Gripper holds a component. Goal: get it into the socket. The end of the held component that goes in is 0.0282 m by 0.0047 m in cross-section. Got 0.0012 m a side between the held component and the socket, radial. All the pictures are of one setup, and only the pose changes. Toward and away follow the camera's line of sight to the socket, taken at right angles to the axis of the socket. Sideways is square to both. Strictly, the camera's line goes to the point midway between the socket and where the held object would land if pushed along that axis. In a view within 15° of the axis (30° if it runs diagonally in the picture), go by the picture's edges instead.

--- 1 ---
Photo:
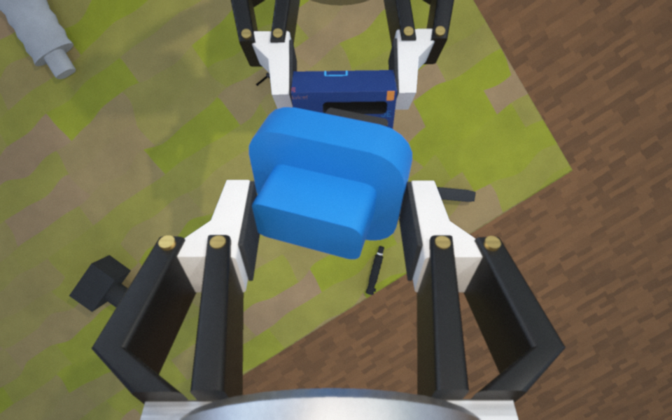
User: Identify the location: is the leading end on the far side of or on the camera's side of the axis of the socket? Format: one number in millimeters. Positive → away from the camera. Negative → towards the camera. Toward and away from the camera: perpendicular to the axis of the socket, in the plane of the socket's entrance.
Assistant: -3
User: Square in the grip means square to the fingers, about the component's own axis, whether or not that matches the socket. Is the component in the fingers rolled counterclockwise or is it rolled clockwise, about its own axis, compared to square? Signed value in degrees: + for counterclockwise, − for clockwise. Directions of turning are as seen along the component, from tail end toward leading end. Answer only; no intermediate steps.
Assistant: 0
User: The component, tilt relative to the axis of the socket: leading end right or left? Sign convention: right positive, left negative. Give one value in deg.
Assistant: 18
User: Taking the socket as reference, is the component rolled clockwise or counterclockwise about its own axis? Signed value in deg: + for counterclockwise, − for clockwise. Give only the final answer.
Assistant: -1
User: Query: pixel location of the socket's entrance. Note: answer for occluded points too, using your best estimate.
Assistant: (354, 108)
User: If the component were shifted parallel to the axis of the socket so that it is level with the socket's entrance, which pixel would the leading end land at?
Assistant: (356, 102)

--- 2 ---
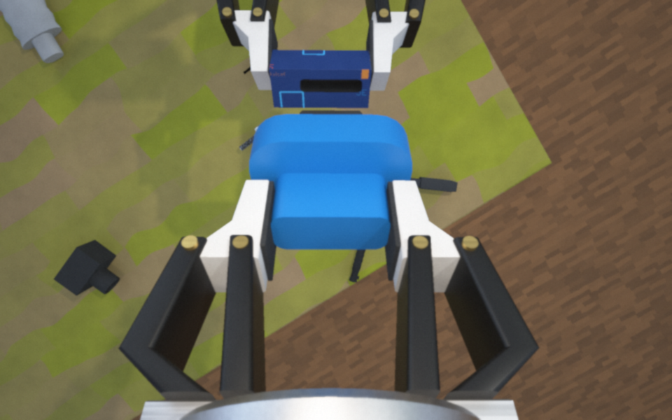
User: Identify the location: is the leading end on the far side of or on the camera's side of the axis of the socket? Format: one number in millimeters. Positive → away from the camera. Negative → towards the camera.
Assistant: 0
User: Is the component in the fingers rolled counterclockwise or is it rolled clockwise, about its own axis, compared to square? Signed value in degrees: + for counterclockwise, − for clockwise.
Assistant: 0
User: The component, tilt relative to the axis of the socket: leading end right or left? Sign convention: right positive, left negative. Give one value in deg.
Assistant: 0
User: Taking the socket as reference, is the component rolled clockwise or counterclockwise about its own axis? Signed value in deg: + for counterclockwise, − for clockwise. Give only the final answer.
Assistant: 0
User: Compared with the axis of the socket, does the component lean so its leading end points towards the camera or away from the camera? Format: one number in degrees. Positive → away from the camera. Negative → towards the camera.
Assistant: 0
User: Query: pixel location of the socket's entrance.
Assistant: (331, 85)
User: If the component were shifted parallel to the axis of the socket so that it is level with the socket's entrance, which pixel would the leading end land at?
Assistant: (331, 85)

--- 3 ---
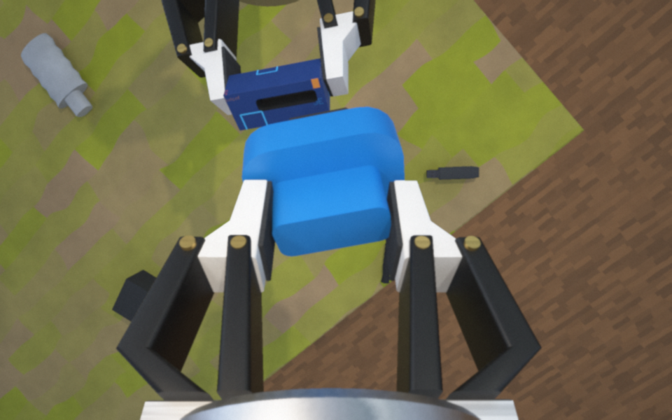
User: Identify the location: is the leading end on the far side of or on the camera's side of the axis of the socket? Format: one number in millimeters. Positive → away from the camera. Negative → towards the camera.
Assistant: -6
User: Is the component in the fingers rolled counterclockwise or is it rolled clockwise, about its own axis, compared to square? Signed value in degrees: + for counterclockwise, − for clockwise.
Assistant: 10
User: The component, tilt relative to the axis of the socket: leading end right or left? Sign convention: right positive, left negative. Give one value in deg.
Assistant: -5
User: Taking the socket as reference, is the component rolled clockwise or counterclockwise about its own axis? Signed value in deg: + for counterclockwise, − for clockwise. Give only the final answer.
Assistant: -2
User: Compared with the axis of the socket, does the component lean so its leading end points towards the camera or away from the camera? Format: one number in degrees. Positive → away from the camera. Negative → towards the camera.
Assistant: 2
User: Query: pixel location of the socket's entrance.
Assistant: (286, 100)
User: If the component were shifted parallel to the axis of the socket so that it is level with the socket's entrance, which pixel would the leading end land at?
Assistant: (319, 93)

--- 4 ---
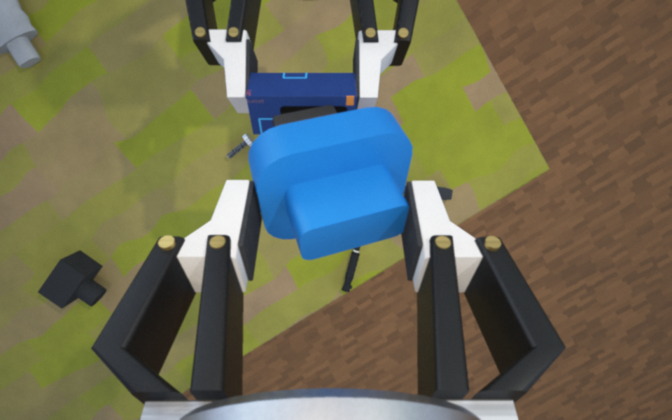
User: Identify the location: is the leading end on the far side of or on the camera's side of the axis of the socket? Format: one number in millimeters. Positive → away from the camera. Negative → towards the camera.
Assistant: -2
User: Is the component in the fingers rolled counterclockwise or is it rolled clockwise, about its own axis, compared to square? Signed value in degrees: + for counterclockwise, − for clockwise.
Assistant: 0
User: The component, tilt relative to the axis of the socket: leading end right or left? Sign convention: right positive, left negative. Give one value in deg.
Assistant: -18
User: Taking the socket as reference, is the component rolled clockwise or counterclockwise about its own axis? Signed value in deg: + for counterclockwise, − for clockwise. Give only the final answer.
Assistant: 0
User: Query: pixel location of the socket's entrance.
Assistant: (313, 112)
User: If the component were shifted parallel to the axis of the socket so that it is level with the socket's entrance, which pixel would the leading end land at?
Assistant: (303, 108)

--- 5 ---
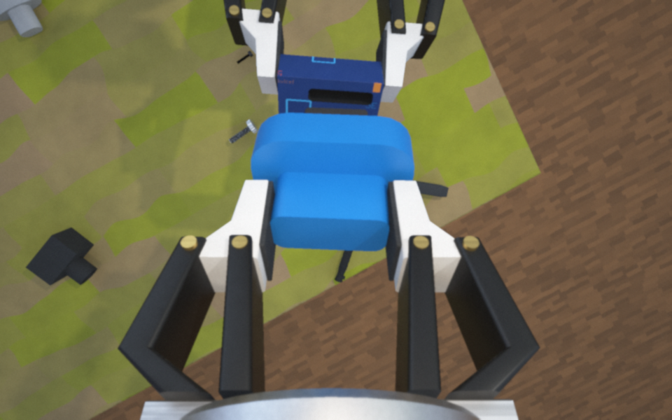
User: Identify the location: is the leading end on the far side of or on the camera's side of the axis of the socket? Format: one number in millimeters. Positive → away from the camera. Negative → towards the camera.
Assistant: -1
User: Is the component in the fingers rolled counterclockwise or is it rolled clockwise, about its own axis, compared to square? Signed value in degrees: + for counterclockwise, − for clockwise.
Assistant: 0
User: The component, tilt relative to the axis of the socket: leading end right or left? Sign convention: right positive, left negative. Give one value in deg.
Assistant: 2
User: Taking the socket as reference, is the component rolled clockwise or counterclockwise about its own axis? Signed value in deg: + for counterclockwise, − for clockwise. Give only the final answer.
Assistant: 4
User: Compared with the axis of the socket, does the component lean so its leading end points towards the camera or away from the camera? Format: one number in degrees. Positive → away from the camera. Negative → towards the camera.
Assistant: 1
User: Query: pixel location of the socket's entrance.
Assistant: (340, 97)
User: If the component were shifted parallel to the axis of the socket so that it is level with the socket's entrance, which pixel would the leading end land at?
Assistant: (336, 95)

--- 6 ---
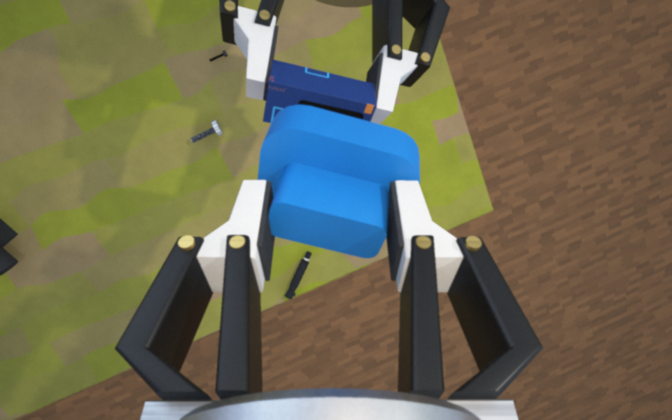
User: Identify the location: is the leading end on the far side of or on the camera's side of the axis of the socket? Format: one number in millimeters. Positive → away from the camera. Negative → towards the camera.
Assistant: 3
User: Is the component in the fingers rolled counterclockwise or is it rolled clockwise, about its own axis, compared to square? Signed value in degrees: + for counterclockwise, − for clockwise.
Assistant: -12
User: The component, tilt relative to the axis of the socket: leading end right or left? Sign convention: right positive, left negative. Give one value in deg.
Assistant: 8
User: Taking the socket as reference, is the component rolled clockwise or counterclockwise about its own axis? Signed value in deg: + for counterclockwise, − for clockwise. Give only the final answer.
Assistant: 3
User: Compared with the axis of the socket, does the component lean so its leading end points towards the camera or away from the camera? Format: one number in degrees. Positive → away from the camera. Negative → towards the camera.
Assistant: 3
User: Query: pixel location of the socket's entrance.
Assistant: (330, 112)
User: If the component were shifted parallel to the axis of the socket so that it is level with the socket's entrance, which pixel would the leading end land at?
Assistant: (347, 117)

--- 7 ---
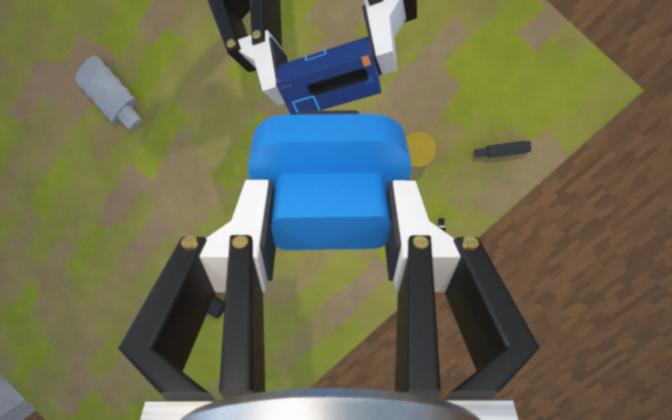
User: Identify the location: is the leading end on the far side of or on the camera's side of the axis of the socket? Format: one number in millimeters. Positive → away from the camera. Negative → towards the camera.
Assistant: 1
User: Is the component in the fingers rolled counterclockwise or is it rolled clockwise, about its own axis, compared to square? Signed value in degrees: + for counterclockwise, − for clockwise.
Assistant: 0
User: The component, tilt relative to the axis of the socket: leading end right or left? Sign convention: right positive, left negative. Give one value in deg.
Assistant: -1
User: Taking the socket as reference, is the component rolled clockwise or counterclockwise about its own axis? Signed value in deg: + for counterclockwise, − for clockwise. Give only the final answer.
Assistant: -19
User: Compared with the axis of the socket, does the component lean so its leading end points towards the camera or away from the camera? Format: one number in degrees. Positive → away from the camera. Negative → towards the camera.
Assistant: 0
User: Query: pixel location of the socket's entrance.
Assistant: (337, 82)
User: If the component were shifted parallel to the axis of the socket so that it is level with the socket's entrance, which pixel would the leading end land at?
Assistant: (328, 83)

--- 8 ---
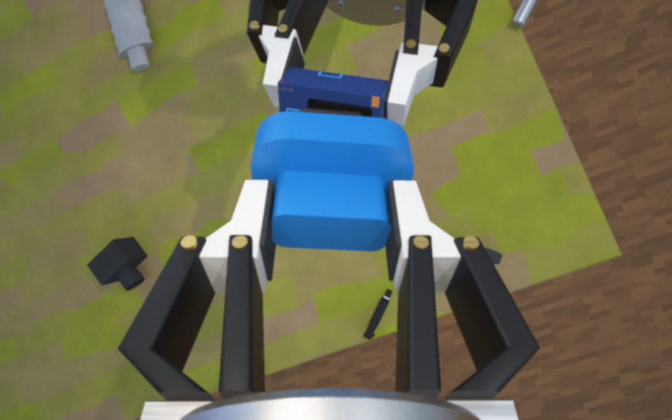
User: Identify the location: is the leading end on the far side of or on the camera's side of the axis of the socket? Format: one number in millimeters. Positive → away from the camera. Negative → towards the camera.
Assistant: 2
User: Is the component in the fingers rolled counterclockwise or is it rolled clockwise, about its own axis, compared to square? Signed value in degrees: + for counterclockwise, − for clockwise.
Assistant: -5
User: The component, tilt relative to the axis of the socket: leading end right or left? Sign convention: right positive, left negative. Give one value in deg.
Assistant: -17
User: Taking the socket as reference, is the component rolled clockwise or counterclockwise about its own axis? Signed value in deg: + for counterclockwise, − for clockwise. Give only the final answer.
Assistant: -5
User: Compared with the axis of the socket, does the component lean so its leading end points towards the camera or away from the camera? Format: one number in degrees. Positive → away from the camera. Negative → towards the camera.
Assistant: 0
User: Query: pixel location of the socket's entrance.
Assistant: (339, 109)
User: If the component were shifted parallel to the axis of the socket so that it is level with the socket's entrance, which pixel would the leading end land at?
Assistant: (333, 110)
